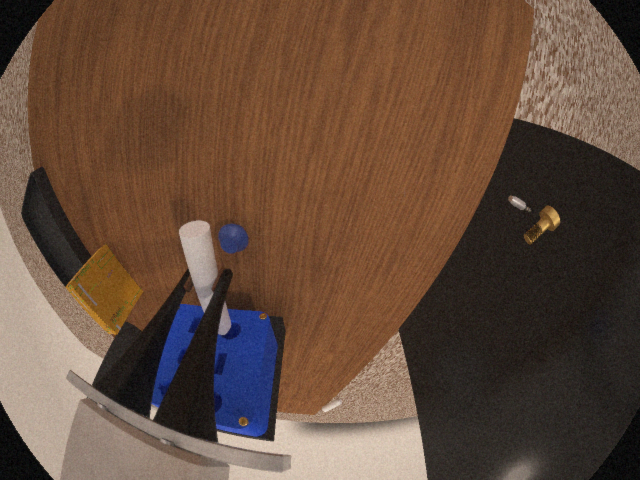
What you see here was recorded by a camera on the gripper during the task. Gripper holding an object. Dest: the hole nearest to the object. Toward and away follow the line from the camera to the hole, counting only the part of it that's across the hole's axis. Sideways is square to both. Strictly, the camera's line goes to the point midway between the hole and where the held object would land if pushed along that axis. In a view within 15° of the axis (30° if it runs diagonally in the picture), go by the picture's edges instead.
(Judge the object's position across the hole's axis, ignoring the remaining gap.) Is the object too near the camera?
Yes
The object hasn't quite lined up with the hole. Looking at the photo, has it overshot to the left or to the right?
It has overshot to the left.
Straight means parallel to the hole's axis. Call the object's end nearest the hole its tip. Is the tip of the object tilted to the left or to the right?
The tip is tilted to the left.
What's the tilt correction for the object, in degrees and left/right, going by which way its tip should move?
6° right
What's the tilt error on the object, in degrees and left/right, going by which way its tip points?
6° left
